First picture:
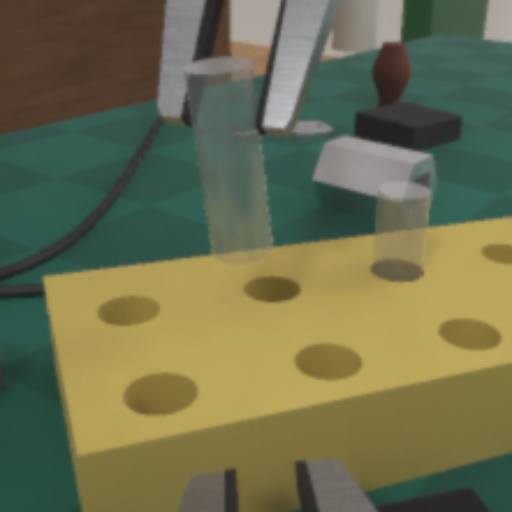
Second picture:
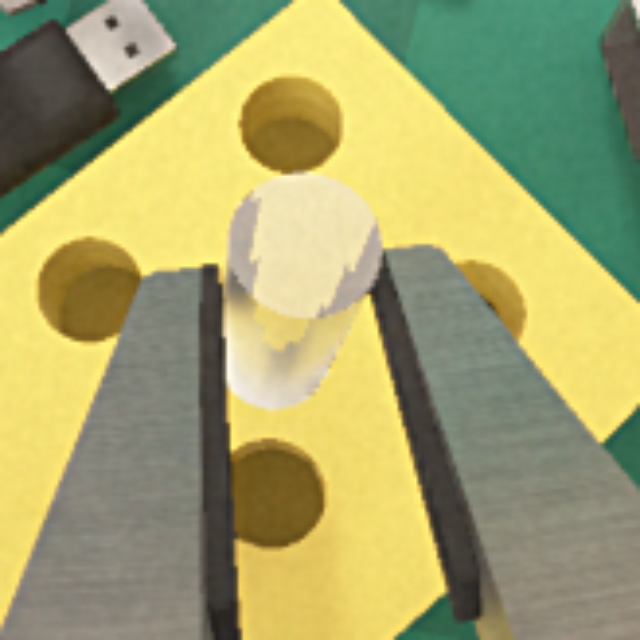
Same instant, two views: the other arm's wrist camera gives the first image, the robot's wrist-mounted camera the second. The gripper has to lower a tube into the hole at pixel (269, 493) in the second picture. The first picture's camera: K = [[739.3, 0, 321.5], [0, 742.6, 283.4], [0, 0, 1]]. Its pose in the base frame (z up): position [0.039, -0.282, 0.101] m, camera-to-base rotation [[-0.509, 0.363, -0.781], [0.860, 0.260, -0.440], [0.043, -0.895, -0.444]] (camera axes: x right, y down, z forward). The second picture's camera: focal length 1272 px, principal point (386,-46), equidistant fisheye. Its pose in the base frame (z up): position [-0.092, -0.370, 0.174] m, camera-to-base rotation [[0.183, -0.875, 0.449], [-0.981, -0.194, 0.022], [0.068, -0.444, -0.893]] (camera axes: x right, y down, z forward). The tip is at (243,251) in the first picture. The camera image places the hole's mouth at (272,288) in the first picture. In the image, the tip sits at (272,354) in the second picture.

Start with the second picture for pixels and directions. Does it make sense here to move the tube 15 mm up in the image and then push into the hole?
No. That move goes the wrong way. Tilt the tube's rear end 5° left and 6° down in the image, pivoting on its tip. Move the tube 15 mm down in the image. Then guide it straight in.
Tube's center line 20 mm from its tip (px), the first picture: (230,158)
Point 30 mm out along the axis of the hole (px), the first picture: (274,162)
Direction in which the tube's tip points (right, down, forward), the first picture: [0.07, 0.86, 0.50]
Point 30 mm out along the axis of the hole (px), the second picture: (262,483)
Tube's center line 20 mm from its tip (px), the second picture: (287,304)
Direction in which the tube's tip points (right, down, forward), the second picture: [-0.15, 0.52, 0.84]
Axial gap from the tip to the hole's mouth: 15 mm
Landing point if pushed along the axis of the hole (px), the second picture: (275,372)
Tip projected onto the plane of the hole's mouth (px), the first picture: (243,316)
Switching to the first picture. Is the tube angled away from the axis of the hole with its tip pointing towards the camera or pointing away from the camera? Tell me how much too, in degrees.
3° away
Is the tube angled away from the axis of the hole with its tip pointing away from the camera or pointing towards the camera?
Away
